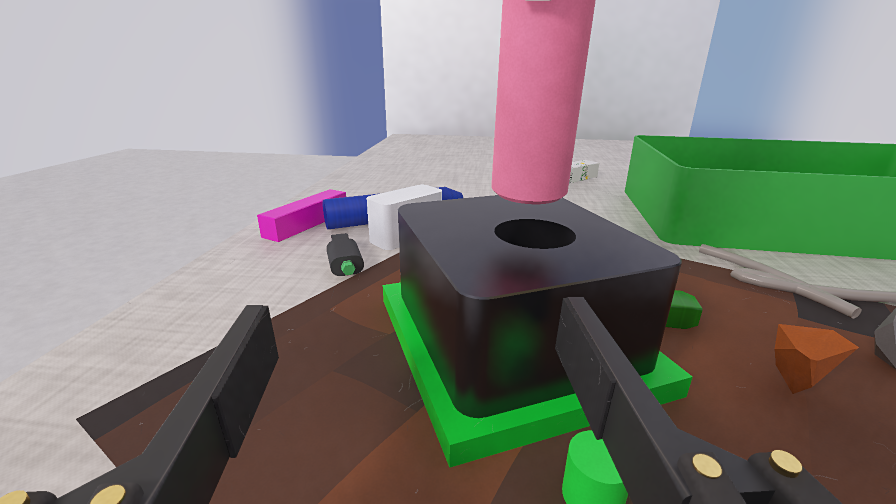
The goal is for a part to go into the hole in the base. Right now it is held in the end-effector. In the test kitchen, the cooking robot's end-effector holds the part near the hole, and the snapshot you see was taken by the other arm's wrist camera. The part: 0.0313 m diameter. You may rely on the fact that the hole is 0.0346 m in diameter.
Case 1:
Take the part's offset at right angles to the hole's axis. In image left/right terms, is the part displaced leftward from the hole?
Yes
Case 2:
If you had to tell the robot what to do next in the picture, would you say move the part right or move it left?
I'd say move it right.
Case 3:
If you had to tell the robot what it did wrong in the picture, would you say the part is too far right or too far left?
I'd say it's too far left.
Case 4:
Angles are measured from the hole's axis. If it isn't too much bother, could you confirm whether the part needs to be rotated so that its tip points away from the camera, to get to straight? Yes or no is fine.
No
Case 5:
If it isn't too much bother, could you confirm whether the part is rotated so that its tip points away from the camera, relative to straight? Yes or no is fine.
Yes
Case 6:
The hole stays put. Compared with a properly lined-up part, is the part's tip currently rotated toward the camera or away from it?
The tip is rotated 3° away from the camera.
